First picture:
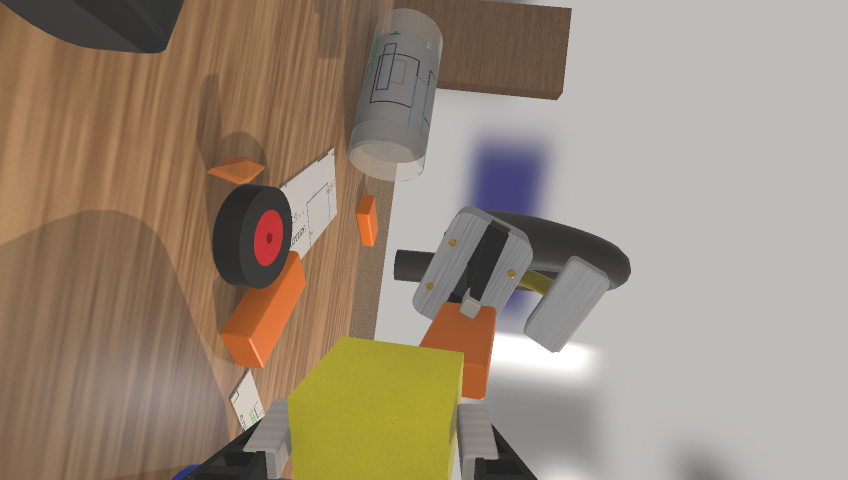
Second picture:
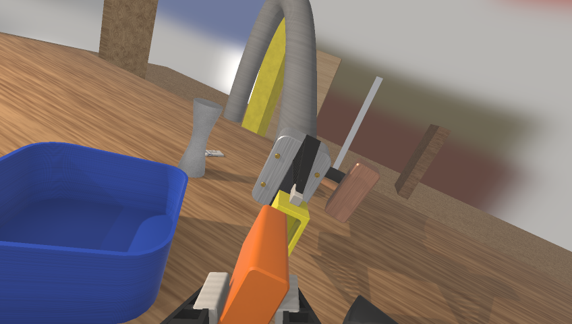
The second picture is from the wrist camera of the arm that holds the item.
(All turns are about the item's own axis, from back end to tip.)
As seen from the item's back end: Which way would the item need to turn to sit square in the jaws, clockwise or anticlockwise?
Anticlockwise
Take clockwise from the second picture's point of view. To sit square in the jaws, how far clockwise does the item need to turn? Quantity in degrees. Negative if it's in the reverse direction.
-26
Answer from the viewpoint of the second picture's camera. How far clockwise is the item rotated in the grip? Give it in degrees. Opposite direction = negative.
26
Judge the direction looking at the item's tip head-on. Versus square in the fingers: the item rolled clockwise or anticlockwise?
Anticlockwise
